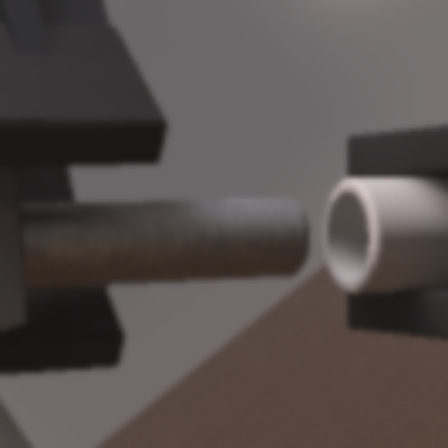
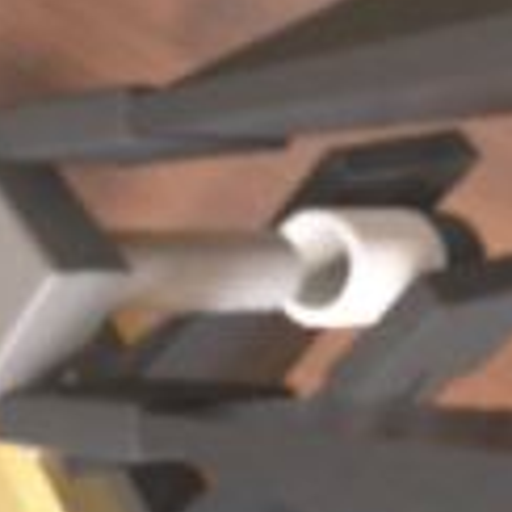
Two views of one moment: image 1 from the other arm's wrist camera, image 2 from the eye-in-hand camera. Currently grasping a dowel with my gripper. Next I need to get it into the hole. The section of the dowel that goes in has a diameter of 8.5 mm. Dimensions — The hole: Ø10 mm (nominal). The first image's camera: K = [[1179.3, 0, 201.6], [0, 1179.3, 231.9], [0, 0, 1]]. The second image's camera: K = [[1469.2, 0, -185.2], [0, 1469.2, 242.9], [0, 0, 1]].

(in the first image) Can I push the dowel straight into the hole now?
Yes. It's lined up and straight, so guide it straight in.
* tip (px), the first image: [296, 237]
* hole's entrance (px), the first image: [347, 235]
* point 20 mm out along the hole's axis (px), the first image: [175, 241]
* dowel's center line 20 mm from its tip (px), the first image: [118, 243]
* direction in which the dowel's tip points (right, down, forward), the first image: [0.93, -0.03, 0.35]
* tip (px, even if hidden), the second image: [275, 267]
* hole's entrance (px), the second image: [313, 266]
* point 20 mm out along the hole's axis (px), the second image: [183, 269]
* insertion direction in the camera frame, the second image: [0.84, -0.01, 0.54]
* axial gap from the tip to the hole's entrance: 6.1 mm
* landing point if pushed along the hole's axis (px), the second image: [313, 266]
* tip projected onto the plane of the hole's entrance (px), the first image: [347, 235]
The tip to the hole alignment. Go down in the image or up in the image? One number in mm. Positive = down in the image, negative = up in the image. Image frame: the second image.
0.0
